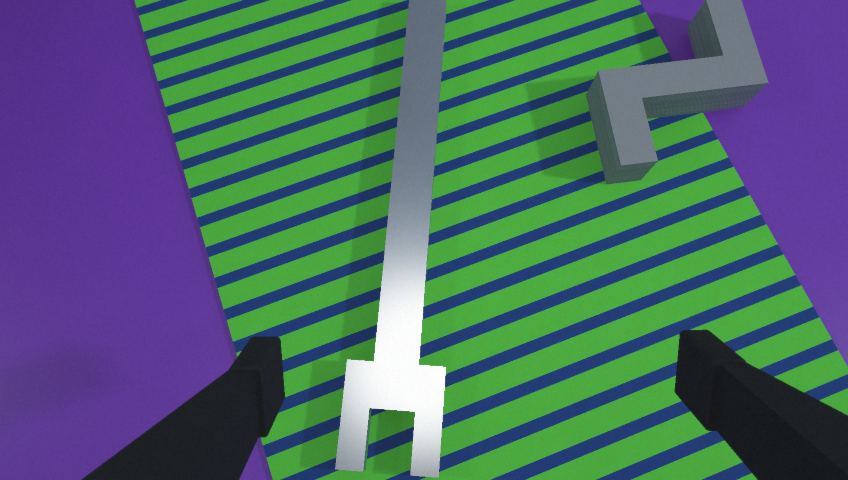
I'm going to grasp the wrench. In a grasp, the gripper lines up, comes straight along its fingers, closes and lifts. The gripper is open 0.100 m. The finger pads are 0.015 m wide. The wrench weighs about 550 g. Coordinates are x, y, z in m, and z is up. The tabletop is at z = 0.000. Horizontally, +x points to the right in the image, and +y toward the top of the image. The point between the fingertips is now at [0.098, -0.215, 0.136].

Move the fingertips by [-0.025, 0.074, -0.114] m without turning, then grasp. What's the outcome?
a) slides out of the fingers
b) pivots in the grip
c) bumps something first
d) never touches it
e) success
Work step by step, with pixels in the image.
Open fingertips: [295, 227] and [507, 224]
Their height above the table: 0.022 m
Way in: clear.
Between the pads: nothing. They close 0.007 m short of it.
Answer: d
